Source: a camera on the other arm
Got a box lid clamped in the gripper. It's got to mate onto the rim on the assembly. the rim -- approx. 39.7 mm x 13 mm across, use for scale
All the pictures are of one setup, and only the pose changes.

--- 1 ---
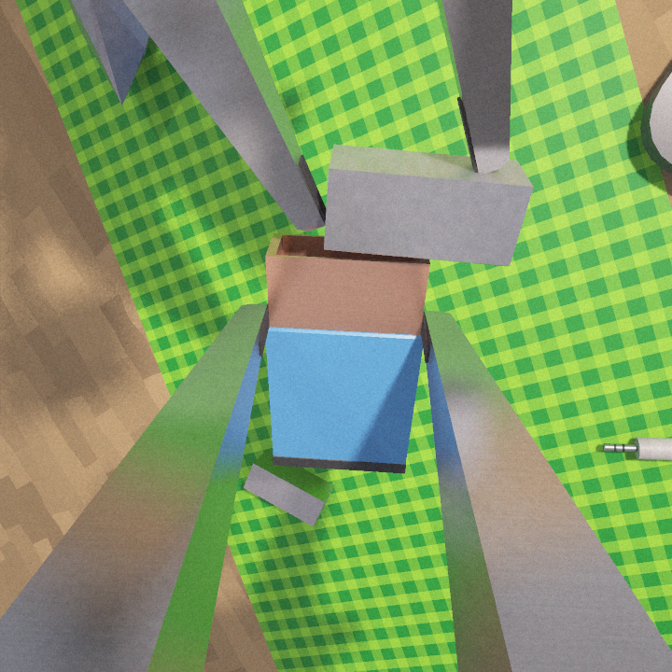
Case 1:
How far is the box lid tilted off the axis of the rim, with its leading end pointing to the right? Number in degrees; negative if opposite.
-3
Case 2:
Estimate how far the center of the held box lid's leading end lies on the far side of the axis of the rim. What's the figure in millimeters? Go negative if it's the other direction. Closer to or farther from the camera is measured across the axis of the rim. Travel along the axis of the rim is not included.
-0.6
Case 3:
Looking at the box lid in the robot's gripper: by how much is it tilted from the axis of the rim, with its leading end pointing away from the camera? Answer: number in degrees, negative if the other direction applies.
1
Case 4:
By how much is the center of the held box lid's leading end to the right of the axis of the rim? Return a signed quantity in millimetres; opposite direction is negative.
16.0
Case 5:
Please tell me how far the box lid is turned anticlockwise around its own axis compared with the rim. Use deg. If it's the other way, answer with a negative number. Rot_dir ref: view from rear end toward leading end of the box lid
0
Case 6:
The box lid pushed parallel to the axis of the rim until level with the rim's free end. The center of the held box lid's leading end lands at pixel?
(413, 253)

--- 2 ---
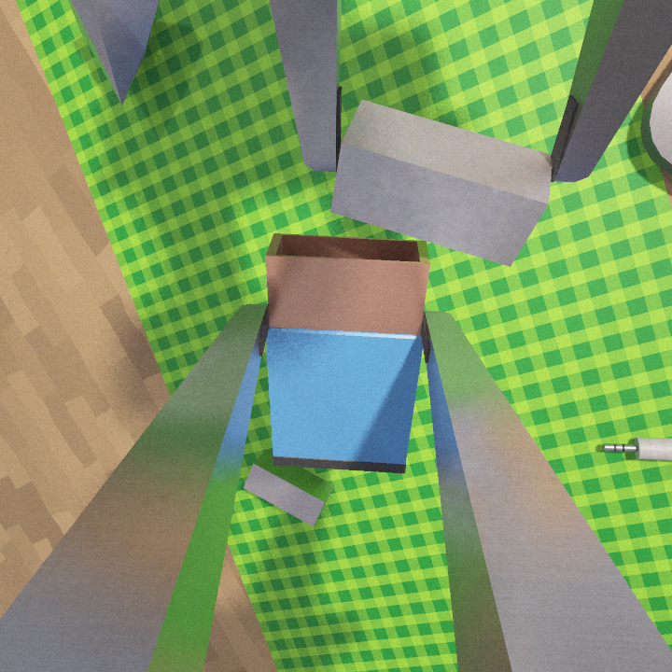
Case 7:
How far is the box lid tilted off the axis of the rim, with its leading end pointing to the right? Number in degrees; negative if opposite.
-8
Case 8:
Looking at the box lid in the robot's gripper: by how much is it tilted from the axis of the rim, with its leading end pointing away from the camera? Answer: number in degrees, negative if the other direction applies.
20
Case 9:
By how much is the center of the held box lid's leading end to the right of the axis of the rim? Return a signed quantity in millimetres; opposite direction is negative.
18.1
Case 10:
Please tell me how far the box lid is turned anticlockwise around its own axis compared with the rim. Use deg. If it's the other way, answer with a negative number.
-11
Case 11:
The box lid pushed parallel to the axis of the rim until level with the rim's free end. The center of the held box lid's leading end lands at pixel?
(421, 251)

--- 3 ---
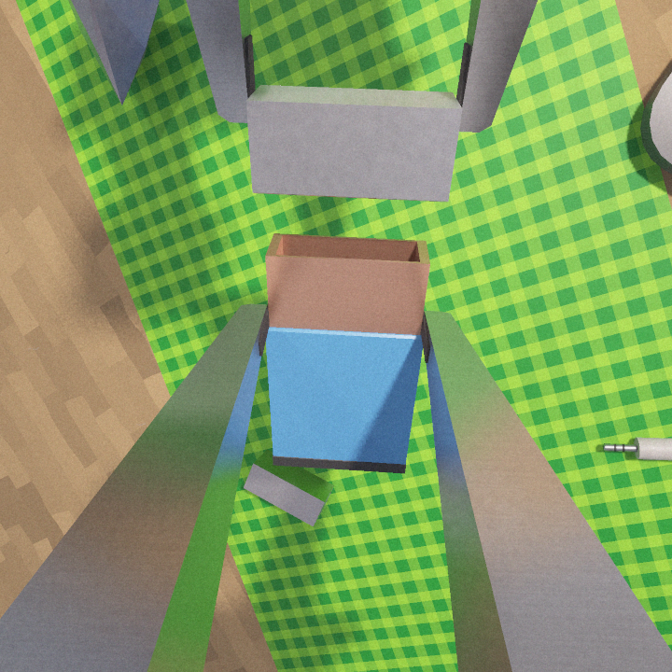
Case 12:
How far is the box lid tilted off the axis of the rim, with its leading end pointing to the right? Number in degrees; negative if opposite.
0
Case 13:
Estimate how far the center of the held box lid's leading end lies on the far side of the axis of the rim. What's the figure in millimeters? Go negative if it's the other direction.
0.0
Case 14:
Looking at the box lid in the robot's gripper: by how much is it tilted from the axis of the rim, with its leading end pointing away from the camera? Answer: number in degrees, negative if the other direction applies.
0
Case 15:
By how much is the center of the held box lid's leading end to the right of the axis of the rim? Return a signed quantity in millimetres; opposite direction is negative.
0.0
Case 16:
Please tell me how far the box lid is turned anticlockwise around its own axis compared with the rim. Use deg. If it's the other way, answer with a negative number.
0
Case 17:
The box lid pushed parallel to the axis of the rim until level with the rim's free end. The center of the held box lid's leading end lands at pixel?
(348, 247)

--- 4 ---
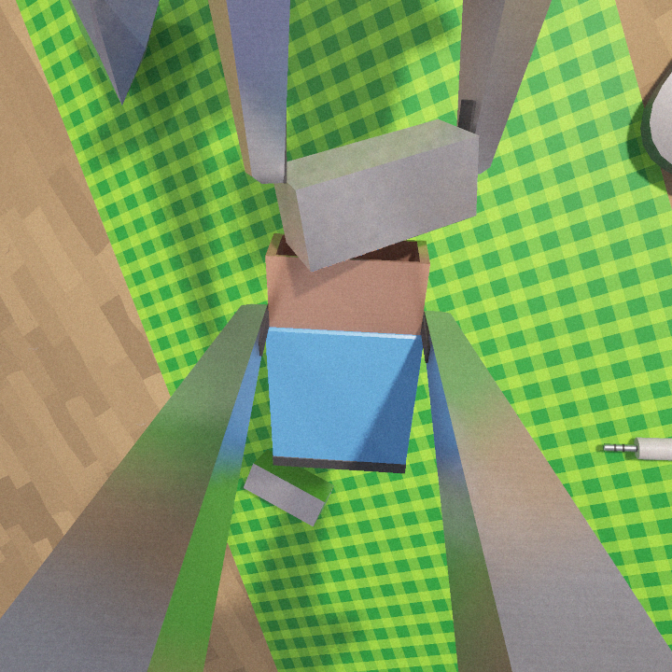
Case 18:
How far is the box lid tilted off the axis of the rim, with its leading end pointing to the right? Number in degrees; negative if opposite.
9
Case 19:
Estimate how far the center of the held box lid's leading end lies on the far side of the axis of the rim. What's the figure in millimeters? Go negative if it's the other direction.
-1.1
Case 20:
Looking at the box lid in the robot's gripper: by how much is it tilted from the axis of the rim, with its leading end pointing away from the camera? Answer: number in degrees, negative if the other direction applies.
3
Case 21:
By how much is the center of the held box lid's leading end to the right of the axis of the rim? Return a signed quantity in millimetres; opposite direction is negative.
7.6
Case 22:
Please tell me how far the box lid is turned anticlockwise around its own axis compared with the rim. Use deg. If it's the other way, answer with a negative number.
27
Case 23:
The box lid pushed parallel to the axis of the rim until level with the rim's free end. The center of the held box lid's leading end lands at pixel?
(379, 251)

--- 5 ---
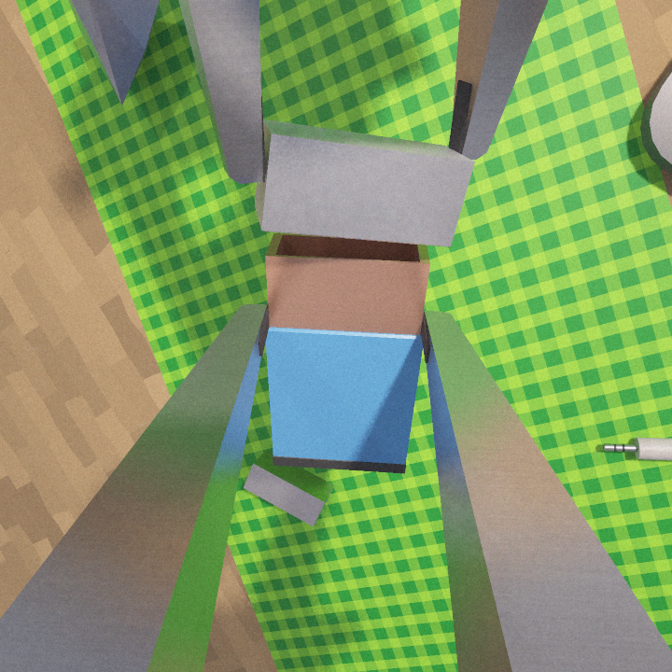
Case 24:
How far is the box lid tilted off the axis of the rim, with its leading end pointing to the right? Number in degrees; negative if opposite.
-8
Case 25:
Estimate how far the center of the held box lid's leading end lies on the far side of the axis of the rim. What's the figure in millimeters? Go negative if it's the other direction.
-6.9
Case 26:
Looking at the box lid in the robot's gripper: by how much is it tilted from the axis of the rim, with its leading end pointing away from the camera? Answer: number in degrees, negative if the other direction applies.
-6
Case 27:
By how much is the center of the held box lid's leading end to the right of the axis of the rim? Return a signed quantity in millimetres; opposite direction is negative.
0.5
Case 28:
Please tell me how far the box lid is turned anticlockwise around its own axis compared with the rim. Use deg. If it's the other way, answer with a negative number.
16
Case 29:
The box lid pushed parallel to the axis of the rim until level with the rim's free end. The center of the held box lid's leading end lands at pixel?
(350, 260)
